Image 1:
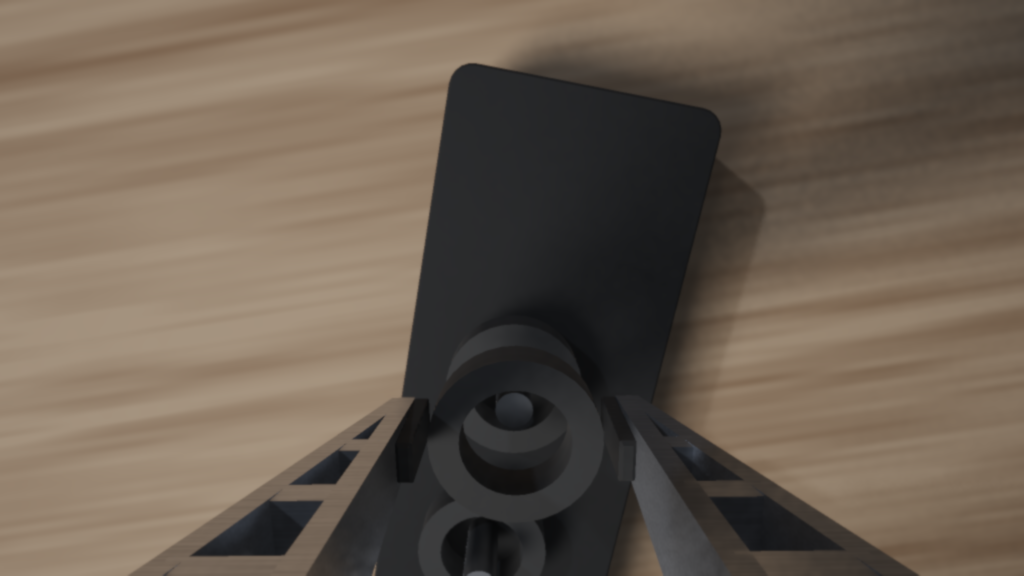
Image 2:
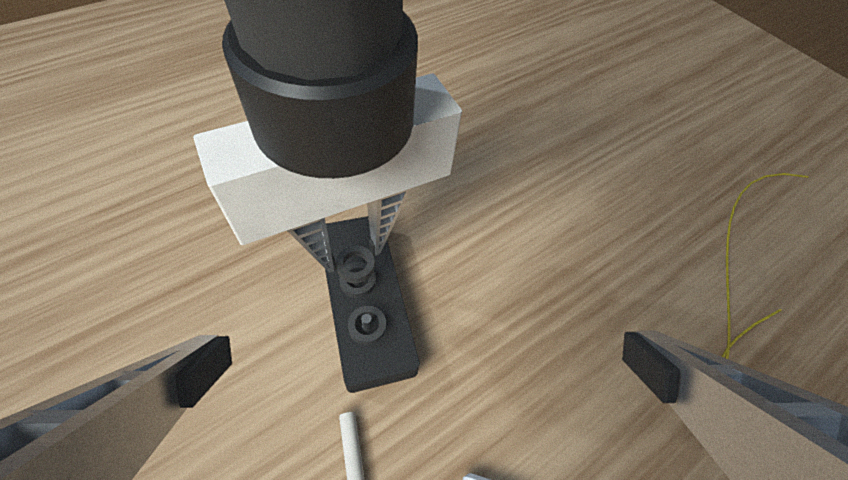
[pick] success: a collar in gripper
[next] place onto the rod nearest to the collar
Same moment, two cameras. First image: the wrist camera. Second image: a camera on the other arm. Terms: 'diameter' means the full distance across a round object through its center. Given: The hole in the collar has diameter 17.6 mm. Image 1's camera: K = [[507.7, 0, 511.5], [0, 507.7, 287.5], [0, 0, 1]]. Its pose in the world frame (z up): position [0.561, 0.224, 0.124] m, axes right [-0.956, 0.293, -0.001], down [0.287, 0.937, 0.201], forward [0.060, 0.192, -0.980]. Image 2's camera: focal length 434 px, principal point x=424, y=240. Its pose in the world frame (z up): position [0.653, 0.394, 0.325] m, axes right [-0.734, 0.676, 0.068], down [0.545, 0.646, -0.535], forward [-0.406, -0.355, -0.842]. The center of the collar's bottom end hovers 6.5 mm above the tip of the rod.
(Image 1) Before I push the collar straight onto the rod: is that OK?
Yes. It's lined up and straight, so slide it straight on.
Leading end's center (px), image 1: x=515, y=422
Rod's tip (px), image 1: x=514, y=410
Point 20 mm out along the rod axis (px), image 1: x=514, y=471
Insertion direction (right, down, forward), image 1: [0.00, -0.20, 0.98]
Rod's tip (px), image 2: x=356, y=272
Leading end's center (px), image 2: x=355, y=266
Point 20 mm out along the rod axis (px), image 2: x=354, y=258
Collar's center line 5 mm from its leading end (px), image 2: x=355, y=263
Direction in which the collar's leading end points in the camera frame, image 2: [-0.07, 0.53, 0.84]
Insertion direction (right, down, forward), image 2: [-0.07, 0.53, 0.84]
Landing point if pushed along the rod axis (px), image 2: x=356, y=270
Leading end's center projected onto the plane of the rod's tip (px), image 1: x=515, y=405
